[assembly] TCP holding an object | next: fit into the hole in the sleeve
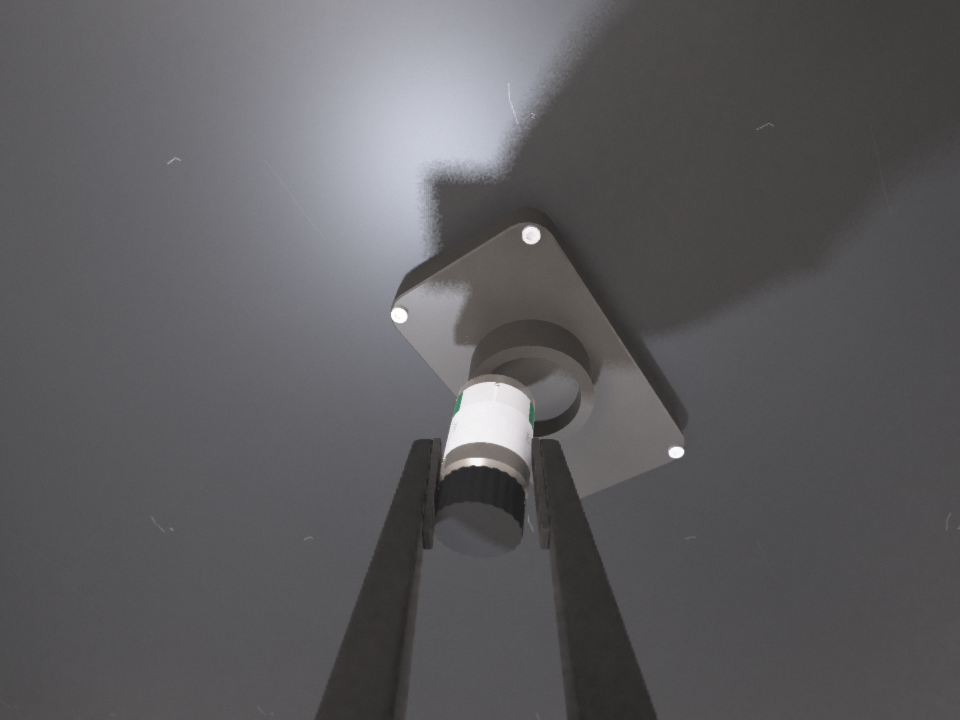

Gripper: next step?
Swing the object's back end 3 degrees to the right and 5 degrees toward the viewer, pivoting on its leading end. Move the object 0.011 m to the right and 0.007 m away from the viewer. Then slide it straight in.
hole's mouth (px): [529, 399]
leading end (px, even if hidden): [496, 400]
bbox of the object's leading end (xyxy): [464, 375, 529, 423]
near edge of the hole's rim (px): [532, 357]
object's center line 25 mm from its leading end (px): [487, 457]
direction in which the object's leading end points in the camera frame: [0.12, -0.62, 0.78]
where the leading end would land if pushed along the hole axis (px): [497, 381]
